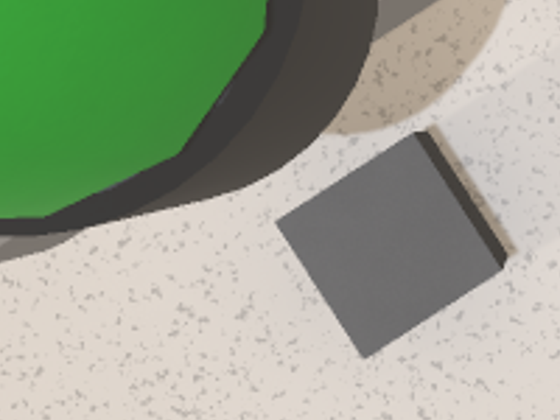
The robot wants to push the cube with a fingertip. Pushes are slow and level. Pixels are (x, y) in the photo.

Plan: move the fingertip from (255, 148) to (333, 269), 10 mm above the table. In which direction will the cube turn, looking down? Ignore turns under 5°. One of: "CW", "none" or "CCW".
CCW
